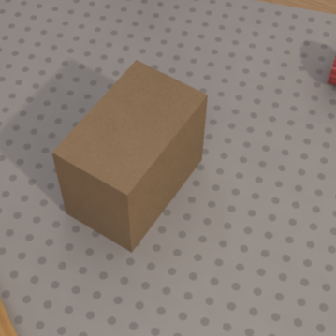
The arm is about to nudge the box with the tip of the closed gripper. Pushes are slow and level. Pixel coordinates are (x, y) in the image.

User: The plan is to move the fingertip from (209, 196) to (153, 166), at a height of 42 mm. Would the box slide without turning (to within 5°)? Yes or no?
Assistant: Yes
